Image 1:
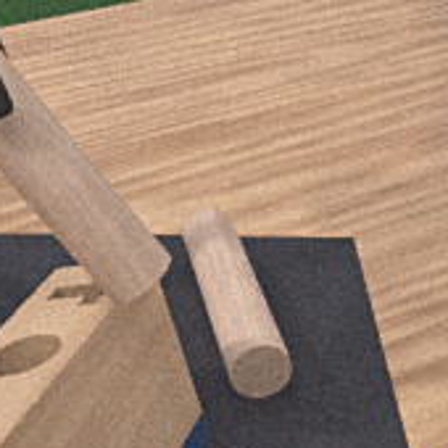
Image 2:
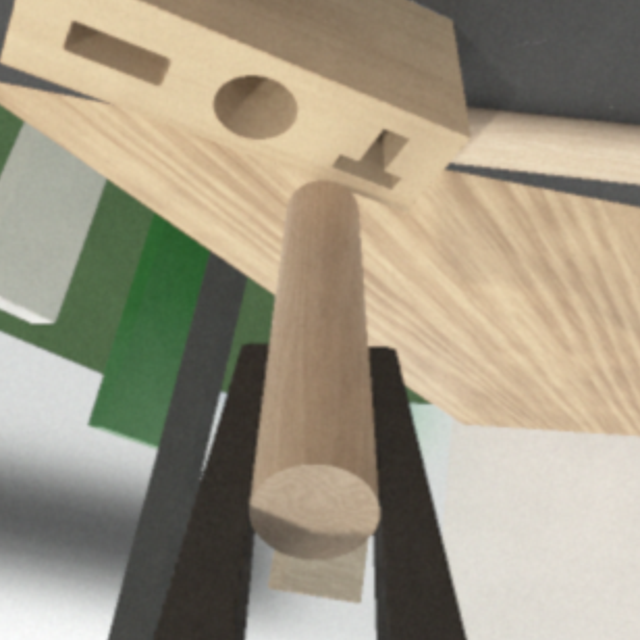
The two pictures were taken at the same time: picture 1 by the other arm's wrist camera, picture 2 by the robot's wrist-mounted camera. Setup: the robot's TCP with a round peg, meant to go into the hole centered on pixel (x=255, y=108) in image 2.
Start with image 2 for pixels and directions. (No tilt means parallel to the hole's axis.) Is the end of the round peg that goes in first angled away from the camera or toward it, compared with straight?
away
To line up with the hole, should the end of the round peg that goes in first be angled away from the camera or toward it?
toward
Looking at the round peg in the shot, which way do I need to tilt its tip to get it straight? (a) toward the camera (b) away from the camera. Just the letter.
a
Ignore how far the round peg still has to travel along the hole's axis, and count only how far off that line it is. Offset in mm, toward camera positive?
-33 mm
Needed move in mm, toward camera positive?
33 mm
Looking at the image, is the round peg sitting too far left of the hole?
No
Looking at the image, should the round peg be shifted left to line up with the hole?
Yes
